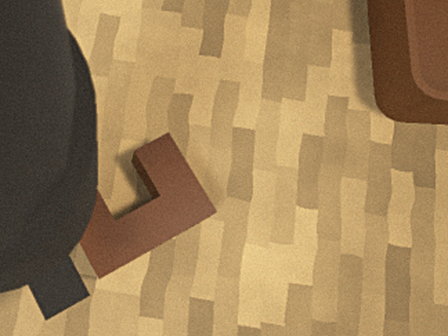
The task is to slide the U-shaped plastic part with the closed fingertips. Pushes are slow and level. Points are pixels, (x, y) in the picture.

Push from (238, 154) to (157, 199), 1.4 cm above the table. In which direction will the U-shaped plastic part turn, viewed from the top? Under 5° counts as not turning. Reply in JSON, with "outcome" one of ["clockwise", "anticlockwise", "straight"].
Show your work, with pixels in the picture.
In the picture, it goes mostly left.
The center of mass is at (136, 211).
The push's line passes through the center of mass.
Pushing left, through the center of mass, slides it with almost no turn.
Answer: {"outcome": "straight"}
